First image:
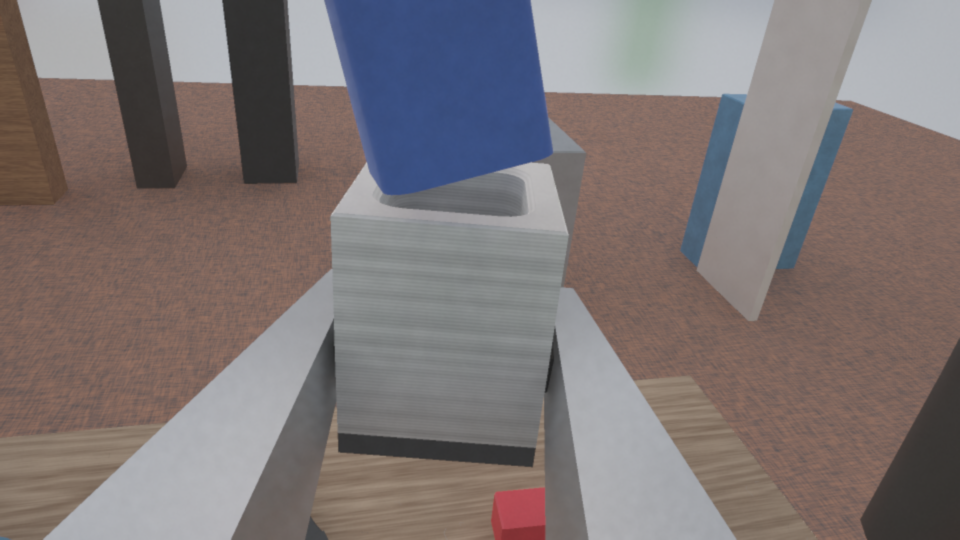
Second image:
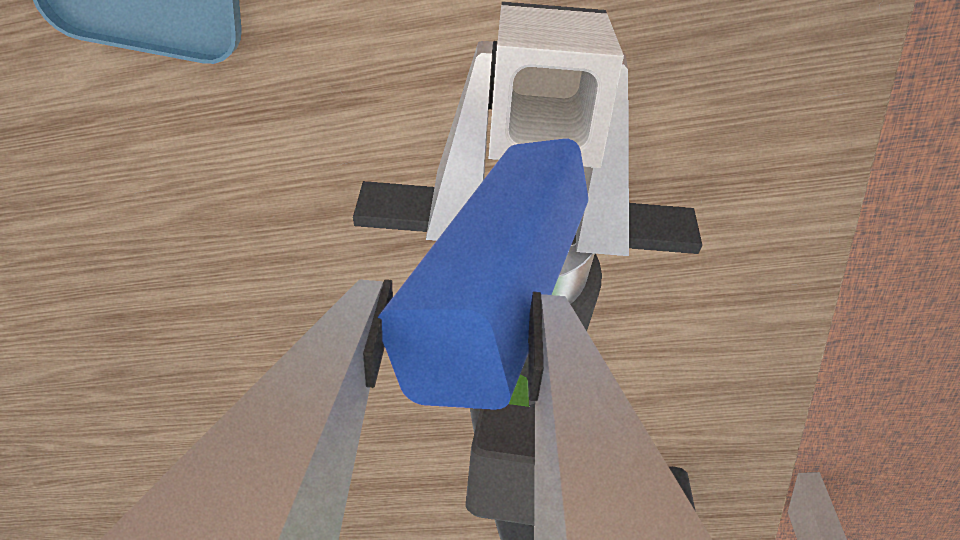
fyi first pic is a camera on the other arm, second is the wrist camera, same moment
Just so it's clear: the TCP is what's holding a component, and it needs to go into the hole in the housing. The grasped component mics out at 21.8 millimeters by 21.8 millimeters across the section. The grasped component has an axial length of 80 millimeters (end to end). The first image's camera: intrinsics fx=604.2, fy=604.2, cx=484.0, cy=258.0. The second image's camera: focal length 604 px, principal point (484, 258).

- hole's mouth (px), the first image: (457, 184)
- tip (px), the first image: (455, 161)
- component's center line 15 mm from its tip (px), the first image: (431, 44)
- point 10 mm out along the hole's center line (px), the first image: (461, 123)
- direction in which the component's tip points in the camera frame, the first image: [0.19, 0.91, 0.36]
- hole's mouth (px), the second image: (552, 111)
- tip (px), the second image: (546, 178)
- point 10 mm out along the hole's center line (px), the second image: (553, 126)
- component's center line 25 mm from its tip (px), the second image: (523, 218)
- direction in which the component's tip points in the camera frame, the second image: [0.31, -0.51, 0.81]
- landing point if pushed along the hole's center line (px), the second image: (545, 163)
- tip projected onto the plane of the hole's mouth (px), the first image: (451, 222)

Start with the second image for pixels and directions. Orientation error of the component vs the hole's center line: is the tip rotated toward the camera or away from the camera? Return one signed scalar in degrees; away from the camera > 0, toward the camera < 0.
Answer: 7

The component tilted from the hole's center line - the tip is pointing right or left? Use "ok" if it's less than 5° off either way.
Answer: right

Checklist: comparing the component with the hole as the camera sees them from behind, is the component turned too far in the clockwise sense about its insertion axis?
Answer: No

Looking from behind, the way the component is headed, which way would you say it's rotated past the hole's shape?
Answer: Counterclockwise.

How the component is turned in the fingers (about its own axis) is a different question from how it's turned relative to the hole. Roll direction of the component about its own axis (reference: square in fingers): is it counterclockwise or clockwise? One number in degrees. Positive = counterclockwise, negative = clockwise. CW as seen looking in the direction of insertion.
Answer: 18

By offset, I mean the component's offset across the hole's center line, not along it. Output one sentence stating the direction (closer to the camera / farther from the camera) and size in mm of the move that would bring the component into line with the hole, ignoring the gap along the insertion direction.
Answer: Move it 16.0 mm closer to the camera.
